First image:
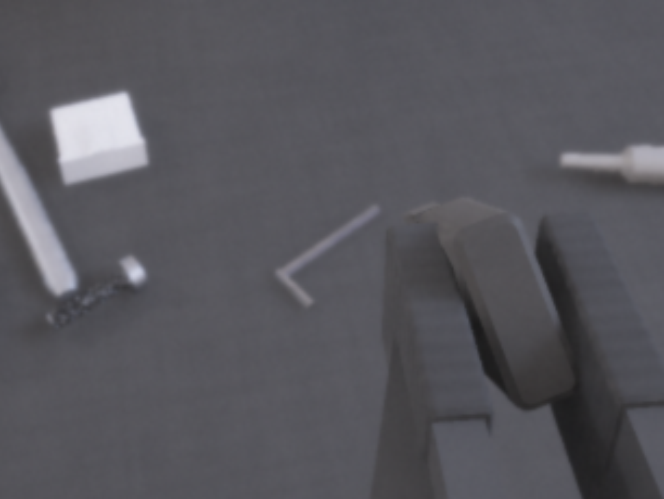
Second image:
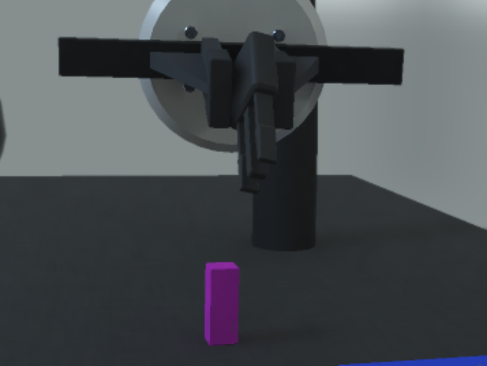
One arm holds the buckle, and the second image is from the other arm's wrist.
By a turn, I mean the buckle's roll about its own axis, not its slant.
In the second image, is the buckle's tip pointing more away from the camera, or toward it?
Toward
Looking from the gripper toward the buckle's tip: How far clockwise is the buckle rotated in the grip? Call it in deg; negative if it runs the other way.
-17
